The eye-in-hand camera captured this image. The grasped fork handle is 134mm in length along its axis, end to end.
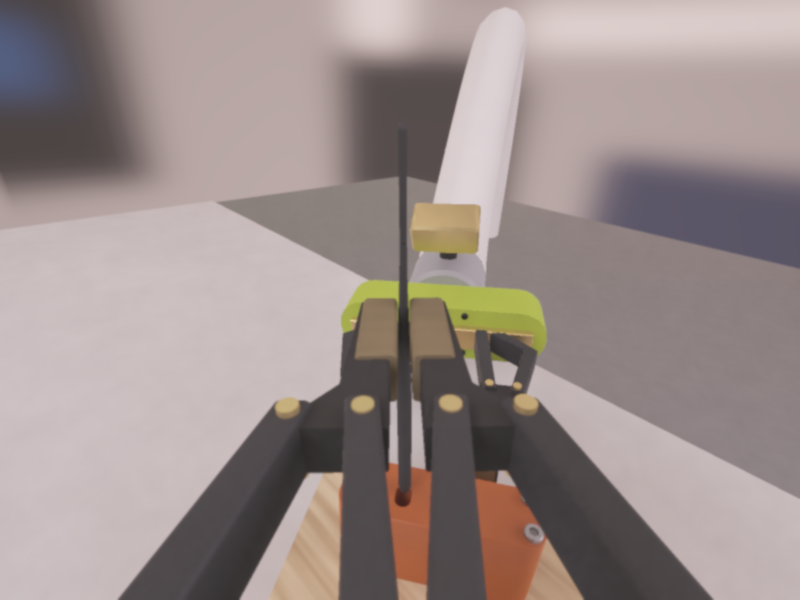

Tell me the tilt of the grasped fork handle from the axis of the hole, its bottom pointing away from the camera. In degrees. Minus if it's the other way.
-0.2
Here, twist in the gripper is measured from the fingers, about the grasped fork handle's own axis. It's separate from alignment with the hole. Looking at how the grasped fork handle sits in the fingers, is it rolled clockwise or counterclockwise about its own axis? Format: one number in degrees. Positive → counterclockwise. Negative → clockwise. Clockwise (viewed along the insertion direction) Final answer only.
0.0
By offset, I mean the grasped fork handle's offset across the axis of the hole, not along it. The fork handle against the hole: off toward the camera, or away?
away
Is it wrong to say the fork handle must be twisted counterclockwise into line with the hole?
Yes
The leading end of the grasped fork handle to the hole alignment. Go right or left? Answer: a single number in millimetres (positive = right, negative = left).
0
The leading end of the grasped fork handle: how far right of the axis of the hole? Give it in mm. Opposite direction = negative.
0
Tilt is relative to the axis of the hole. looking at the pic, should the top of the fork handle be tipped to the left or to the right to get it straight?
right
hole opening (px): [403, 496]
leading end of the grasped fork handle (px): [404, 488]
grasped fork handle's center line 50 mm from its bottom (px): [404, 390]
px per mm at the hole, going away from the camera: 2.3
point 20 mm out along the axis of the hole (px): [405, 460]
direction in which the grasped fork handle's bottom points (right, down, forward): [0.01, 0.89, 0.46]
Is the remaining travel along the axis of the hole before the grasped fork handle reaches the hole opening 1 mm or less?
yes
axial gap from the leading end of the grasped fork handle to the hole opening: 0 mm
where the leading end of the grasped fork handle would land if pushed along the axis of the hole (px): [404, 488]
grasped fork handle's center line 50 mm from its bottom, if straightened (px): [411, 391]
